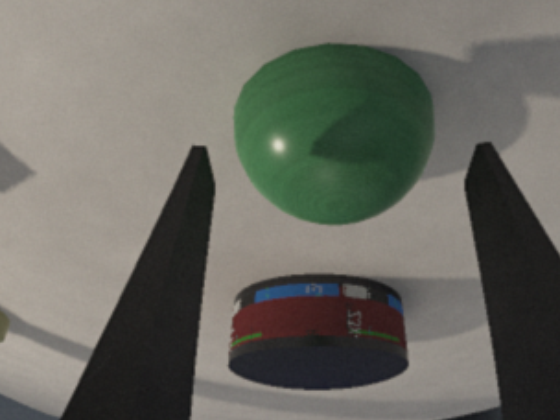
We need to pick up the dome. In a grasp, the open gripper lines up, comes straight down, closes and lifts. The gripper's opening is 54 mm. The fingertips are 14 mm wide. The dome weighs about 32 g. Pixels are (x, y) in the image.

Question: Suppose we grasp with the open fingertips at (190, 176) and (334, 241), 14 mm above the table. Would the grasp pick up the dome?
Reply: No.
